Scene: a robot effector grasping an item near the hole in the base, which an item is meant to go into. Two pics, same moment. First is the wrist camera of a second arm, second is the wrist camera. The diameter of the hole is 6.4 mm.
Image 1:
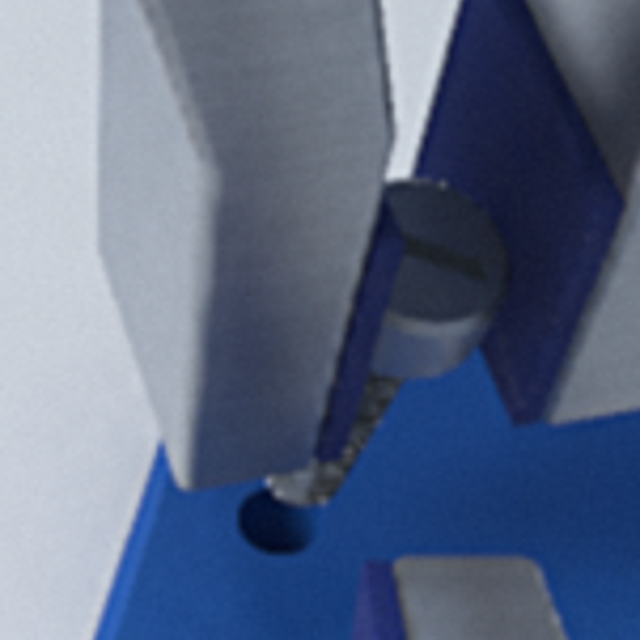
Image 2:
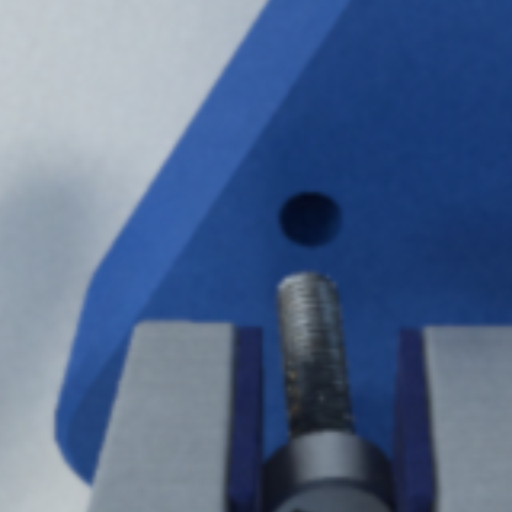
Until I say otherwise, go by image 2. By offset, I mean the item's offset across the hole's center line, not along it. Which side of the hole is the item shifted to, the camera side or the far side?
The far side, 2 mm.
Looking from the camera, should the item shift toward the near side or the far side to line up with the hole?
Near side
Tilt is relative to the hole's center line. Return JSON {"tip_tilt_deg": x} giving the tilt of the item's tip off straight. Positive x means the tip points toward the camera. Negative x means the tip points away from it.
{"tip_tilt_deg": 9}
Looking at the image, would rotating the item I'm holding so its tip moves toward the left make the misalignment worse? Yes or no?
Yes
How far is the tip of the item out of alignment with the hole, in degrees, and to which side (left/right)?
6 degrees, left
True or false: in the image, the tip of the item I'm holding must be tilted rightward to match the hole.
True
